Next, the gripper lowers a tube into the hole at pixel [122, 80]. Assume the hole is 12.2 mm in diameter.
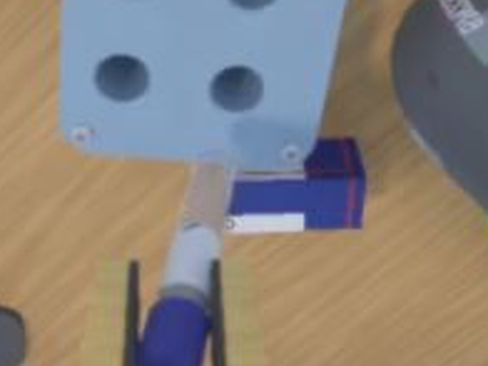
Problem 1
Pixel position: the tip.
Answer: [218, 151]

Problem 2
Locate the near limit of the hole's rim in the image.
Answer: [121, 55]

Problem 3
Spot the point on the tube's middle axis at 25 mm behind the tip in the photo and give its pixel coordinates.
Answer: [203, 213]

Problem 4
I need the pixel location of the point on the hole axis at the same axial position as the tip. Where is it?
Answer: [120, 105]

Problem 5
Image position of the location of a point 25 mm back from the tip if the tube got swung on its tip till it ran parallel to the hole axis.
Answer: [223, 219]

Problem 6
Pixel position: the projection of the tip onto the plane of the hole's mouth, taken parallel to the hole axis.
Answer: [216, 125]

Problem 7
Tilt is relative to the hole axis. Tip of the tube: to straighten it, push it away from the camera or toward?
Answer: Toward

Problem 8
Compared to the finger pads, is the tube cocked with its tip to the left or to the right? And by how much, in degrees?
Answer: Right, 9 degrees

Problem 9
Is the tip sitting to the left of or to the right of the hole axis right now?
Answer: Right

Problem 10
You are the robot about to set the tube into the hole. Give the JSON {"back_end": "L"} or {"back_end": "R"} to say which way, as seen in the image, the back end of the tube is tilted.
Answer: {"back_end": "L"}

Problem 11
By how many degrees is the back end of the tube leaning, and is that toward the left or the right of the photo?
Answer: 9°, toward the left.

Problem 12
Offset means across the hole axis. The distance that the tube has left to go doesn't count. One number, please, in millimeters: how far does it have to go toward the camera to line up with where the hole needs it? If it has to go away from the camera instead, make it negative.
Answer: +11.5 mm

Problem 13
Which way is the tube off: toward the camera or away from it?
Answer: Away from the camera, 11.5 mm.
